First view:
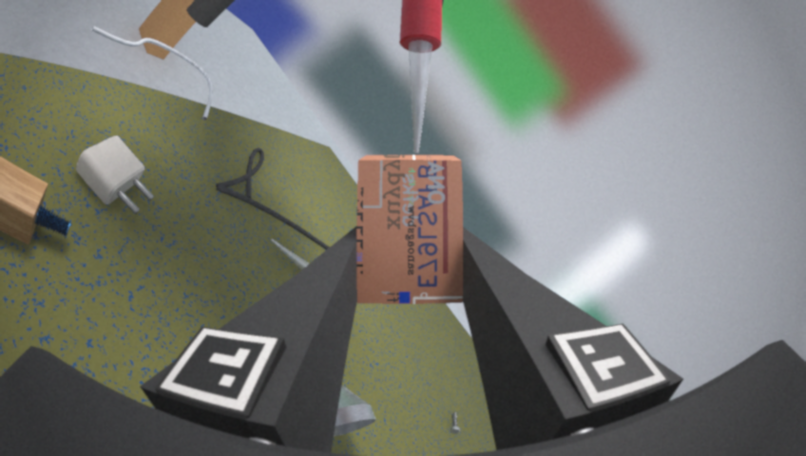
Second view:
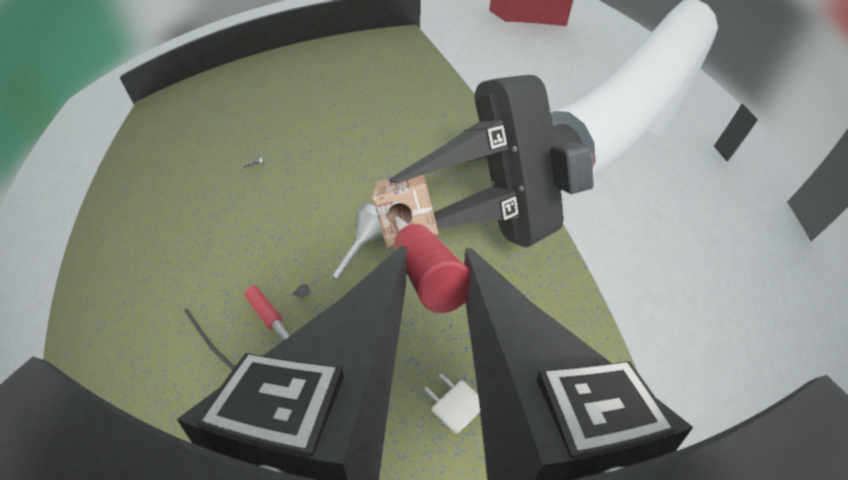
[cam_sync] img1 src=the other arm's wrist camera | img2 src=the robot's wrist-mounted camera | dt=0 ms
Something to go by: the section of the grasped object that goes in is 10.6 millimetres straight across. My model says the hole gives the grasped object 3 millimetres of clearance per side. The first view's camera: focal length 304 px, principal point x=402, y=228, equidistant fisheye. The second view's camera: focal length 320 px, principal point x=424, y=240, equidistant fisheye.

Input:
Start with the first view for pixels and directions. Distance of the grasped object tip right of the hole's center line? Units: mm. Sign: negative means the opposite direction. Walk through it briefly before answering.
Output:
Tip at x=416, y=152, hole at x=414, y=167
Gap along the axis ≈ 7.1 mm
Pushed straight in, it lands at x=416, y=168
Its miss has a component of 1.4 px right
Scale that way ≈ 2.39 px/mm
Offset = 1.4 / 2.39 = 0.6 mm
So: 0.6
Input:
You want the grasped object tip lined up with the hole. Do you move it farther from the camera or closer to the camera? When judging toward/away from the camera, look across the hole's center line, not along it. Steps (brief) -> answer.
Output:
The first view: tip at x=416, y=152, hole at x=414, y=167
The second view: tip at x=397, y=218, hole at x=399, y=215
Let g be the gap along the axis, d the offset away from the first view's camera, and s the offset to the right in the first view
s ≈ 0.6 mm
In the first view it looks 6.5 mm out along the axis: 0.97 g - 0.24 d = 6.5
In the second view it looks -1.7 mm across the axis (right is positive): -0.97 d - 0.23 s = -1.7
Solving: g = 7.1 mm, d = 1.6 mm
So: closer
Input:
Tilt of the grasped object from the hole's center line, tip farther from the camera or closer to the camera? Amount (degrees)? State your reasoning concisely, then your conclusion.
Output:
Tip at x=416, y=152
50 mm back along its center line: x=420, y=46
If it were straight, that would be at x=414, y=55
The difference has a component of 11.0 px closer to the camera
At about 1.2 px/mm, that's 11.0 / 1.2 = 9.2 mm
Its tail end leans asin(9.2 / 50) = 11° that way, so its tip points farther from the camera
So: farther, 11 degrees
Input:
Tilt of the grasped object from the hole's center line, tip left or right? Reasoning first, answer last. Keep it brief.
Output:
Tip at x=416, y=152
50 mm back along its center line: x=420, y=46
If it were straight, that would be at x=414, y=55
The difference has a component of 5.5 px right
At about 2.16 px/mm, that's 5.5 / 2.16 = 2.5 mm
Its tail end leans asin(2.5 / 50) = 3° that way, so its tip points left
So: left
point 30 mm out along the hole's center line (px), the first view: x=414, y=102
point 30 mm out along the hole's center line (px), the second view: x=399, y=231
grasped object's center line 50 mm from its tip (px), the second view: x=413, y=242
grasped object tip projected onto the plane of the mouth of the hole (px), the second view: x=397, y=214
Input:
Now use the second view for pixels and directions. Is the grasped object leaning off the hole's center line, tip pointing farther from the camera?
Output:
yes
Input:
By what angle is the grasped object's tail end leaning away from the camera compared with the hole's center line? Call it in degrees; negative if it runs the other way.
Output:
-6
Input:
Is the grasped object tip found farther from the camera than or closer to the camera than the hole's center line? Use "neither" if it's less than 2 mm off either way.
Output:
neither
